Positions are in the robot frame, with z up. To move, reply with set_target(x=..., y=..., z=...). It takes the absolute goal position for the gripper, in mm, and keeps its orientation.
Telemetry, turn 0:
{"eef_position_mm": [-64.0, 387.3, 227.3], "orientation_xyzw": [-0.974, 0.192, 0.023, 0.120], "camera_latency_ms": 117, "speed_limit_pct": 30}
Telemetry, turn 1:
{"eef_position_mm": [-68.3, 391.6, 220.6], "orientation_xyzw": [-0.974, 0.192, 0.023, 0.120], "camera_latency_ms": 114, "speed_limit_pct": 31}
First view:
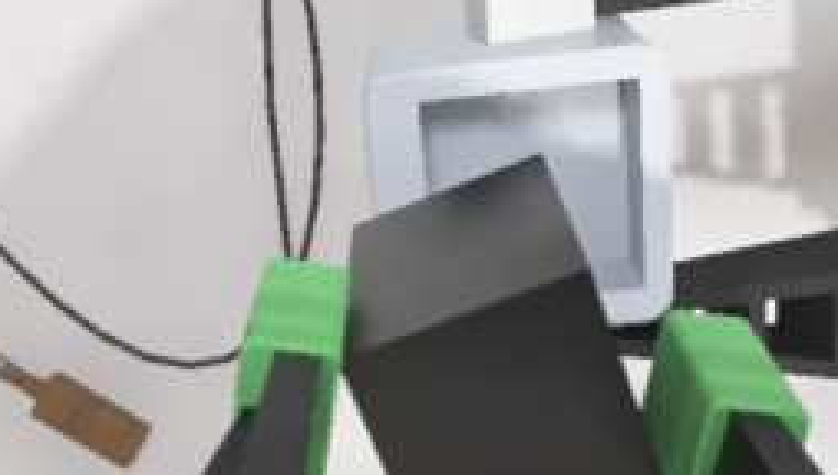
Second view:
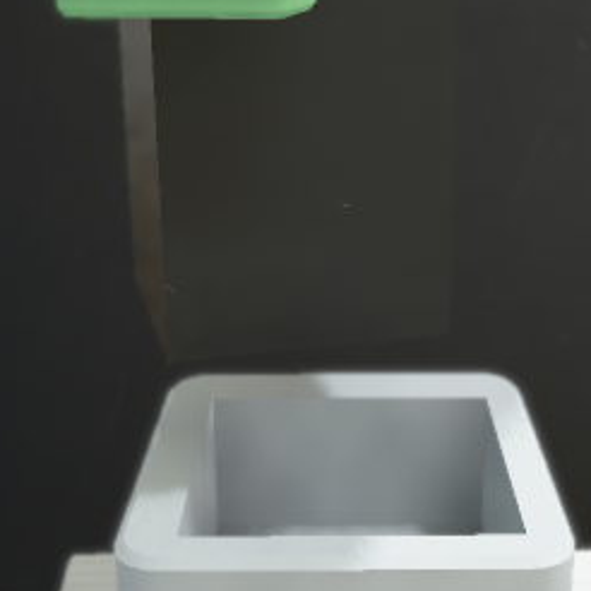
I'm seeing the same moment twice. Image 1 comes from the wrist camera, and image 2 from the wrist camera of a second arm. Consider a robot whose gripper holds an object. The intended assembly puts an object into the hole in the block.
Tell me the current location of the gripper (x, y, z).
[-68.3, 391.6, 220.6]
